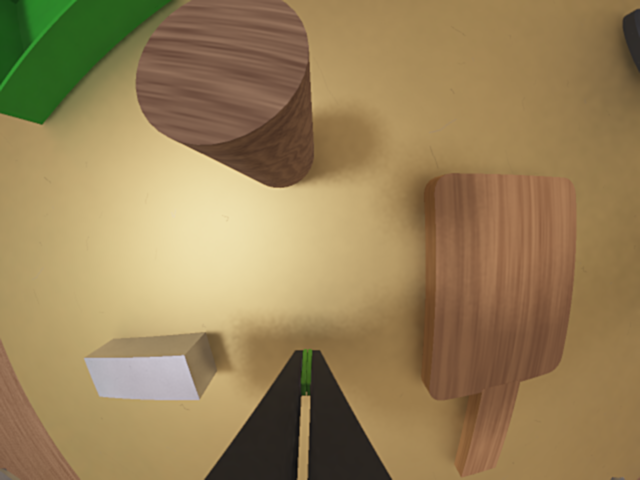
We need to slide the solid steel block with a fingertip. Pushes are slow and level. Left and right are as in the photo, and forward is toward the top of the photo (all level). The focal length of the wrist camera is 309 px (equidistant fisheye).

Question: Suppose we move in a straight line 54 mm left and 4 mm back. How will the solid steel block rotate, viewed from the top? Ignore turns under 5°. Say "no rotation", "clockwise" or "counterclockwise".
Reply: no rotation
